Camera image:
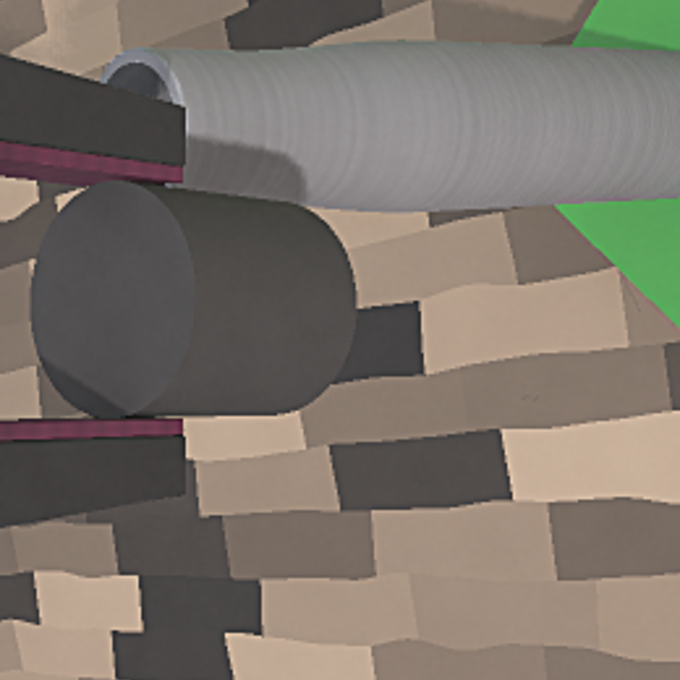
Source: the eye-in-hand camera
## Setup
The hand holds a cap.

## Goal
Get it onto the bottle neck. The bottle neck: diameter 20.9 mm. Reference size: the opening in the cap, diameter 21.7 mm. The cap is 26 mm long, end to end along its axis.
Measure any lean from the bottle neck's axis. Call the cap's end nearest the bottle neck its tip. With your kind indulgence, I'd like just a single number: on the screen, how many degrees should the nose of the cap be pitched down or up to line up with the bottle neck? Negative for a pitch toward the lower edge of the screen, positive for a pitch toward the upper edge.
+6°
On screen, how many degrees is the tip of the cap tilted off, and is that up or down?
6°, down
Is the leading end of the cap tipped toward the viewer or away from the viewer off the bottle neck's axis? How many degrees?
away, 7 deg
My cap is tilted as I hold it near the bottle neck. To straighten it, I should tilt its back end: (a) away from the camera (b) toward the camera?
a
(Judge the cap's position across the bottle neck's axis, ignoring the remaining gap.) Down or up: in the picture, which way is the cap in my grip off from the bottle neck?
down
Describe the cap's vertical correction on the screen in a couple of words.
Move it up
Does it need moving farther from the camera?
Yes.
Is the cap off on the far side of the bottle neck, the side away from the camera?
No
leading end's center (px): [272, 308]
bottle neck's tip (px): [134, 128]
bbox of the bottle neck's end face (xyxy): [89, 50, 183, 205]
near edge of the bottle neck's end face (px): [183, 122]
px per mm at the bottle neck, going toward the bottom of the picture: 7.7
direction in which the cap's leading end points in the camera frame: [0.71, 0.00, 0.71]
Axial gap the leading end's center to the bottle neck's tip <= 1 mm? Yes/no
no
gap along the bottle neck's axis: 6.5 mm
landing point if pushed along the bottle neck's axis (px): [313, 304]
